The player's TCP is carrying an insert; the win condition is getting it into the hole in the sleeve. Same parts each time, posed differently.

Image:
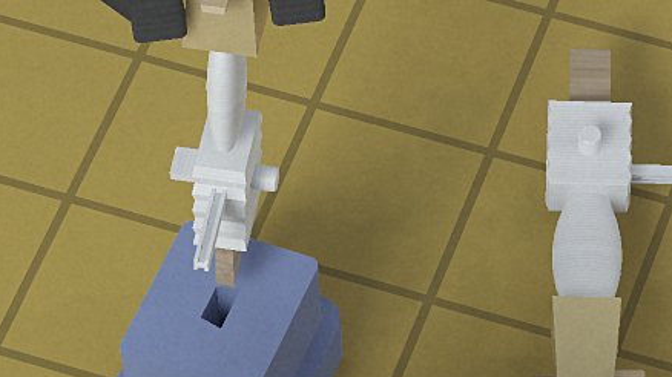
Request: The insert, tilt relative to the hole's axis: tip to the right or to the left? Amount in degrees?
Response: 4° left

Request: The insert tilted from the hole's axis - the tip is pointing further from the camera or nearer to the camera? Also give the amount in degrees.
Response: 6° nearer

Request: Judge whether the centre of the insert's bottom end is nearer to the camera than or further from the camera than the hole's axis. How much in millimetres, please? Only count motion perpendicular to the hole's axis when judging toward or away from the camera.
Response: 2.1 mm further

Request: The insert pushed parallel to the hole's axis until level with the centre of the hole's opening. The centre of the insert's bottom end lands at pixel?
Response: (229, 286)

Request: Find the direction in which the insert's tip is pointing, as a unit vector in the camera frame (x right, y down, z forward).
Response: [-0.06, 0.63, 0.78]

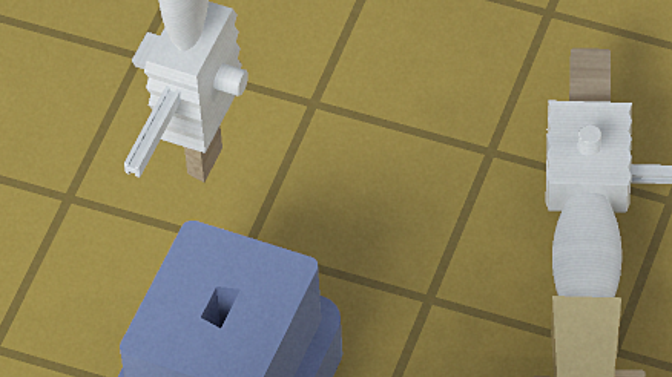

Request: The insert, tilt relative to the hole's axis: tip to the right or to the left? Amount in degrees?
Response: 0°

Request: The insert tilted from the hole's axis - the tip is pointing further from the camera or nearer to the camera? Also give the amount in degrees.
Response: 0°

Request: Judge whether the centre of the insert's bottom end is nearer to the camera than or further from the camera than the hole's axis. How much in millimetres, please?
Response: 0.0 mm

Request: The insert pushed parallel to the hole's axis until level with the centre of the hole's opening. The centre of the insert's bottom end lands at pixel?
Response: (219, 305)

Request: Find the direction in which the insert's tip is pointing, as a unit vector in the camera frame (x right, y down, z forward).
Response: [-0.02, 0.53, 0.84]

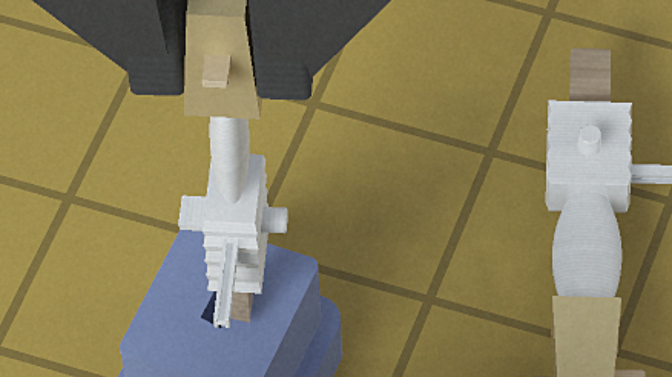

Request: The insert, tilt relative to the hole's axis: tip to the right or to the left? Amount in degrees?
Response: 1° left

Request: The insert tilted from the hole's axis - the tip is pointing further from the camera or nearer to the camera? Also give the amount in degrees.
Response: 1° nearer

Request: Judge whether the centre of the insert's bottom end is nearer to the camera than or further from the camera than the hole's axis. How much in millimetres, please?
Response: 1.1 mm nearer

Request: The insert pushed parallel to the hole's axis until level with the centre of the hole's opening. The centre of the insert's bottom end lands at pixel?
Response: (243, 311)

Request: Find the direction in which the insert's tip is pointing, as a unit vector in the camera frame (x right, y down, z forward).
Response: [-0.03, 0.55, 0.83]

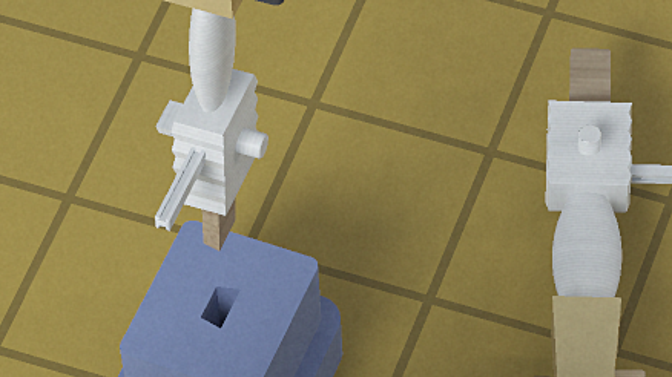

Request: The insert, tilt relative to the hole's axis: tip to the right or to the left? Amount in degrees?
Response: 3° left

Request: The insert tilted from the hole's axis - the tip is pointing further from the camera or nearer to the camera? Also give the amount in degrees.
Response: 5° nearer

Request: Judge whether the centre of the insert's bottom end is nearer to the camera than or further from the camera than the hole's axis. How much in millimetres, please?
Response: 1.1 mm further

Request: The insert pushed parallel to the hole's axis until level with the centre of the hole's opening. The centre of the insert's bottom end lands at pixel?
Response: (225, 295)

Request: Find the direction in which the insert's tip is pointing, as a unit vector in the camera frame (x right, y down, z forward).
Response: [-0.05, 0.61, 0.79]

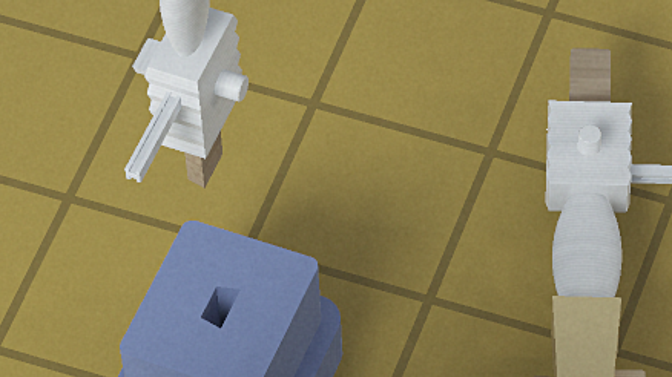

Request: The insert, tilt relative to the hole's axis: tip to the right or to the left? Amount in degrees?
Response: 0°

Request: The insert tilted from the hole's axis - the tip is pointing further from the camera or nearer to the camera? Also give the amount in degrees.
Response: 0°

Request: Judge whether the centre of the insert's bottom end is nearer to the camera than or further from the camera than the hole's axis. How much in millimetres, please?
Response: 0.0 mm

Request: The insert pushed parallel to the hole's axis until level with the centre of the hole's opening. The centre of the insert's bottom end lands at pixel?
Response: (219, 305)

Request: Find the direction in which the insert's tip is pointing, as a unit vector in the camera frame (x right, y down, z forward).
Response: [-0.02, 0.54, 0.84]

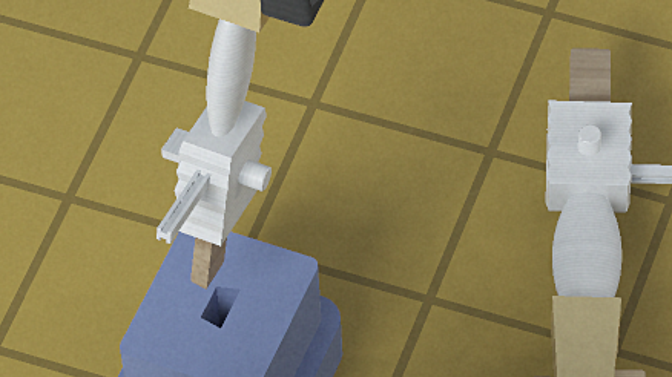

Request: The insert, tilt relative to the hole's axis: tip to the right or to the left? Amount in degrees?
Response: 10° left

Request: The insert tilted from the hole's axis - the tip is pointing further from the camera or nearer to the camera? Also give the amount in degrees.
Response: 11° nearer

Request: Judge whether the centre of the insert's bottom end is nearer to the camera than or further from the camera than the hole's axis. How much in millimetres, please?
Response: 1.7 mm nearer

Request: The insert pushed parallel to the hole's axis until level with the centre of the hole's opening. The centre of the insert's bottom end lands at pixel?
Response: (211, 320)

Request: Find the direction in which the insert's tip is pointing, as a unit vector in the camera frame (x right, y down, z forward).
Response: [-0.15, 0.70, 0.70]

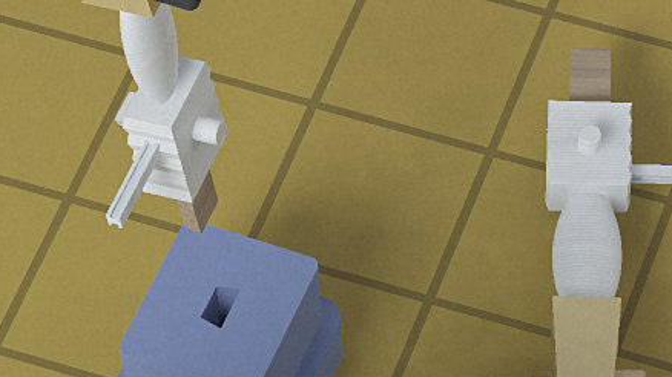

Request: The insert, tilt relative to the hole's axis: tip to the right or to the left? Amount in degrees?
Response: 6° right

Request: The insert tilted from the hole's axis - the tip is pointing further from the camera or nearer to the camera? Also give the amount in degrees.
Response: 3° nearer

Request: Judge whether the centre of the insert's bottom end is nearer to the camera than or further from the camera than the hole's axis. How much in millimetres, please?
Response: 3.3 mm further

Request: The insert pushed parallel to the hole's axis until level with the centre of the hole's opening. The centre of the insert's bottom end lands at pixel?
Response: (208, 280)

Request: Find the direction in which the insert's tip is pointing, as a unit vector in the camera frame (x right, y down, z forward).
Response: [0.10, 0.56, 0.82]
